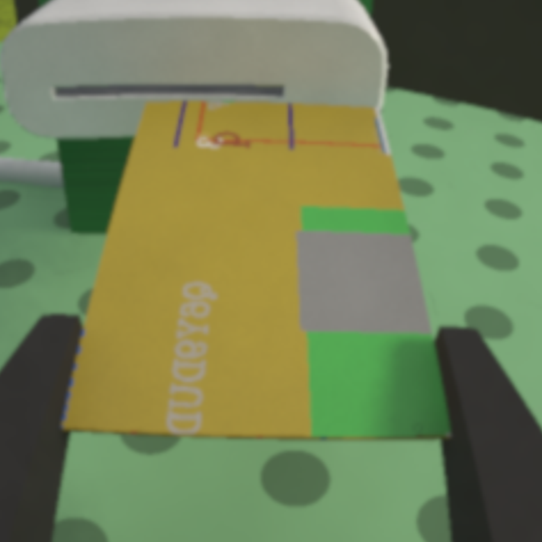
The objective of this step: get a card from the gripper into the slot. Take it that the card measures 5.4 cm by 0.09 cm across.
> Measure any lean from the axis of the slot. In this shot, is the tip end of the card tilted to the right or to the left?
It's tilted to the left.
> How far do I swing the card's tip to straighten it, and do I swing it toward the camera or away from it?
8.3°, away from the camera
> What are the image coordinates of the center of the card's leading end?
(262, 103)
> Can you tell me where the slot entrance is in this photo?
(165, 90)
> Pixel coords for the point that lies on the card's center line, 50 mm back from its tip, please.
(259, 251)
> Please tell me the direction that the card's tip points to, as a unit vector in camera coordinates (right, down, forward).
[0.01, -0.75, 0.66]
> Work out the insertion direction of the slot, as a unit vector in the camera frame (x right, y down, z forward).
[0.01, -0.65, 0.76]
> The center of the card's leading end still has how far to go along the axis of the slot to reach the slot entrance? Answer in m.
0.0039 m
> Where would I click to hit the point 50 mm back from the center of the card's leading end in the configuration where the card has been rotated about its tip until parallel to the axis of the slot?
(258, 216)
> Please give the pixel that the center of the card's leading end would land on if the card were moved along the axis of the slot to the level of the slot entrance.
(262, 97)
